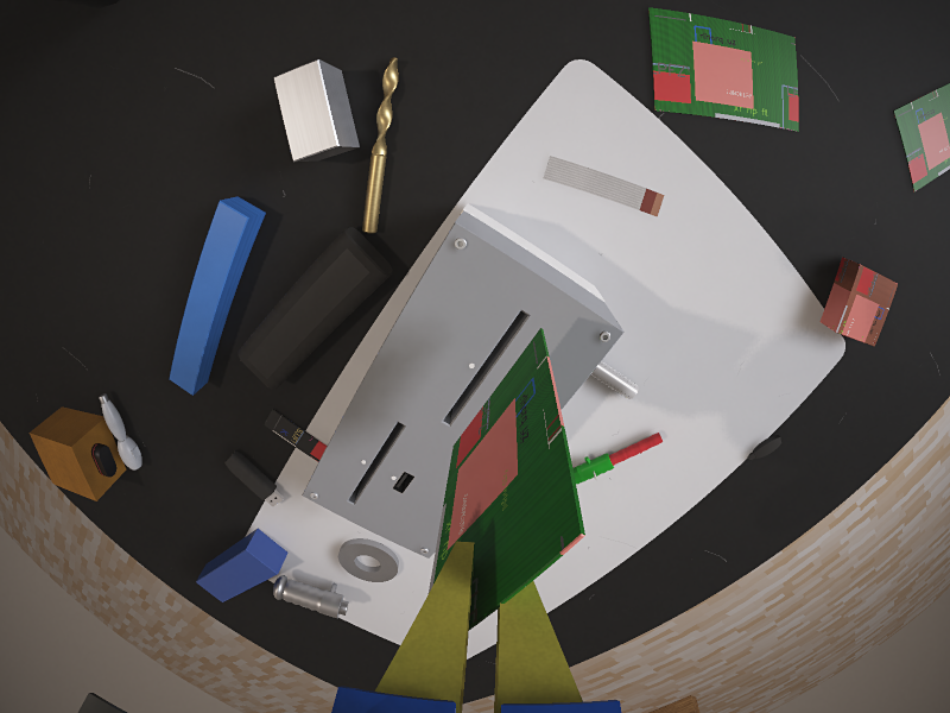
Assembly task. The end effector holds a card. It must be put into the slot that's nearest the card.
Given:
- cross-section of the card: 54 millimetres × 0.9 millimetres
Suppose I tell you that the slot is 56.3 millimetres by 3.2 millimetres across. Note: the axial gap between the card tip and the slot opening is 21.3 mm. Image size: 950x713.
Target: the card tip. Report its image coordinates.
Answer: (495,391)
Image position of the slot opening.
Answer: (482,372)
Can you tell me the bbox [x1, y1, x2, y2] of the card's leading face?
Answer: [455, 330, 540, 443]
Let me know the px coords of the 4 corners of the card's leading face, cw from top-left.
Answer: (538,330), (540,332), (457,443), (455,442)
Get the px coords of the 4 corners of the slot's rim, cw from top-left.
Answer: (520,311), (528,315), (449,425), (442,421)
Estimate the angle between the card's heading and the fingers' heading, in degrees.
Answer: 0.0 degrees
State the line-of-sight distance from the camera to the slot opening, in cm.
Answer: 17.1 cm
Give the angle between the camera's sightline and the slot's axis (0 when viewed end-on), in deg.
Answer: 26.7 degrees
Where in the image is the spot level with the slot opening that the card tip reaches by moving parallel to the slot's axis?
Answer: (496,364)
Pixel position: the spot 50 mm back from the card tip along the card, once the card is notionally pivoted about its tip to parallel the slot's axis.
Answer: (491,491)
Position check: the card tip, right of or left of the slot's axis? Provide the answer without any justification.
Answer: Right
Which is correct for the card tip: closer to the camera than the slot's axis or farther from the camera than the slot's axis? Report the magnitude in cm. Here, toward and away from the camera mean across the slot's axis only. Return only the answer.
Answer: Closer, 0.37 cm
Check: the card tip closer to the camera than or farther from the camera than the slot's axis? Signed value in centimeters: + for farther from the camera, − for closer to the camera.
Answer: -0.37
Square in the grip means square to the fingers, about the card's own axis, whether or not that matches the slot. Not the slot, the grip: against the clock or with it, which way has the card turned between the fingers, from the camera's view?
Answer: with
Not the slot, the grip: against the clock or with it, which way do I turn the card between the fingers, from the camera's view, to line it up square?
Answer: against
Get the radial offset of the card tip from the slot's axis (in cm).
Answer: 0.61 cm
